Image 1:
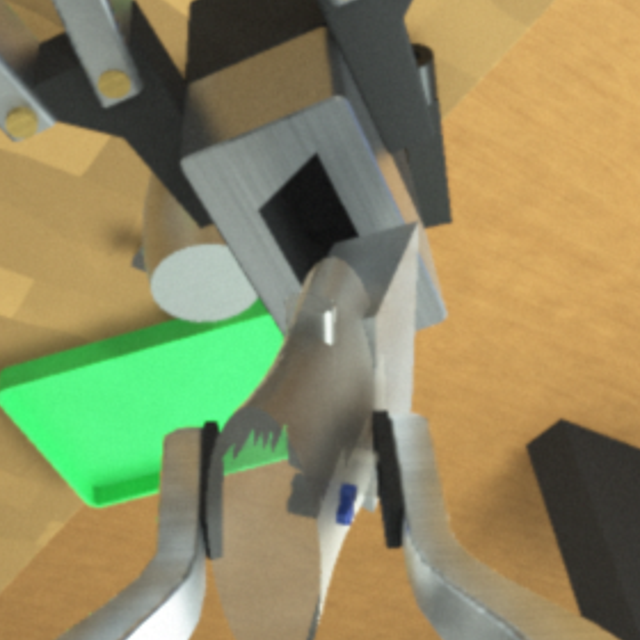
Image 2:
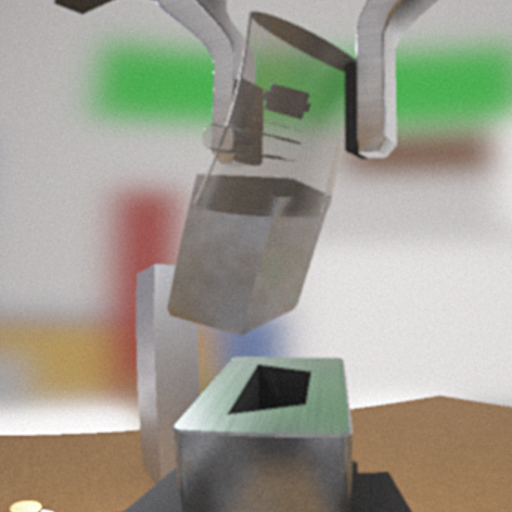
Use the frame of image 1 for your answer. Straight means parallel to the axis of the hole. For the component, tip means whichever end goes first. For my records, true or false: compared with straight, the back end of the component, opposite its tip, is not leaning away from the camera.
True
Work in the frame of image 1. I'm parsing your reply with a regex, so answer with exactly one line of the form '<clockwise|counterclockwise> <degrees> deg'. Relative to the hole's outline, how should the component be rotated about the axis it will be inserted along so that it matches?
counterclockwise 21 deg
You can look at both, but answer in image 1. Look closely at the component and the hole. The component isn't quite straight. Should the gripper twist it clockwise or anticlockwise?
anticlockwise
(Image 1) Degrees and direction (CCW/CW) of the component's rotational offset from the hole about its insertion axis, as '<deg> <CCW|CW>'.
21 CW
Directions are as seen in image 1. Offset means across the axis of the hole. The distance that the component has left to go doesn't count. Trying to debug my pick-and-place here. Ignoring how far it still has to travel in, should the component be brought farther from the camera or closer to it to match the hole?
Closer
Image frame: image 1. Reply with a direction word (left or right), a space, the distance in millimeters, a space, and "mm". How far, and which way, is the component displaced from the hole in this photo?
right 6.3 mm
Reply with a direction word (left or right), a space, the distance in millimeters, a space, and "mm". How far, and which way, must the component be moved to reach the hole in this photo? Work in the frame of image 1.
left 6.3 mm
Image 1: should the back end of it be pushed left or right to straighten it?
right
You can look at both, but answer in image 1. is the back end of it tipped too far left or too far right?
left
